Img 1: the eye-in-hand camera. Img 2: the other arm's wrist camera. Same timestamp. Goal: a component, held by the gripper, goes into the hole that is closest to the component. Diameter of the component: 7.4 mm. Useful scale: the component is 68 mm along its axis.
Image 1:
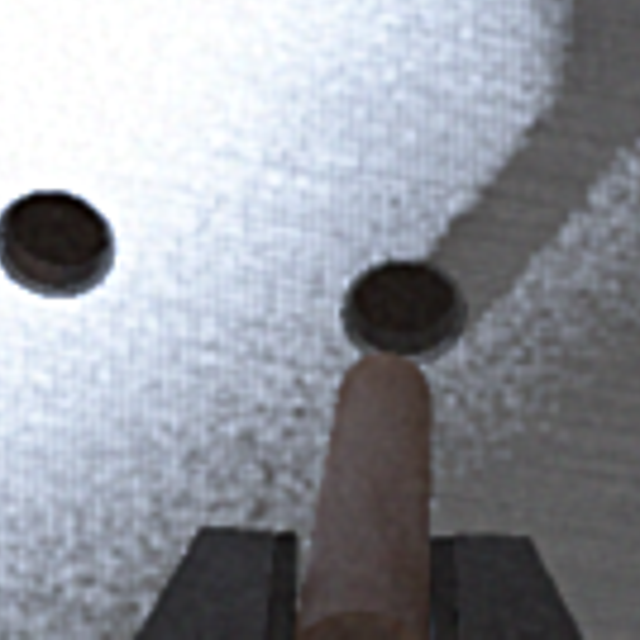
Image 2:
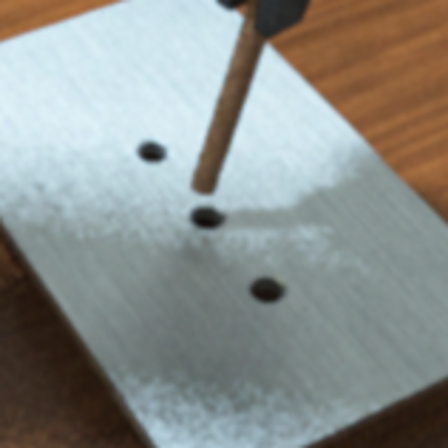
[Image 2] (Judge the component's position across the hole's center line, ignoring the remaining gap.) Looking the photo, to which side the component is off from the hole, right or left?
Left
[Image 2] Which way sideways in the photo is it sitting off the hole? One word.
left
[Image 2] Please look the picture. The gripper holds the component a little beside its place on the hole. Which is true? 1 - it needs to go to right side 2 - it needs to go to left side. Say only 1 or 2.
1
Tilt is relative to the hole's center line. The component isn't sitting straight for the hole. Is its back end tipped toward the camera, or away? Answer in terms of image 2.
Away
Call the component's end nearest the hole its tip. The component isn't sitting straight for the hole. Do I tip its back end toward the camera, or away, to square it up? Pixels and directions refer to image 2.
Toward
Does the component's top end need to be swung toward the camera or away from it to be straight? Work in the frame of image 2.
The top end needs to be swung toward the camera.
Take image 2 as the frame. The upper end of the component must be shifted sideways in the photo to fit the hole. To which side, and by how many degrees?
Left, 9°
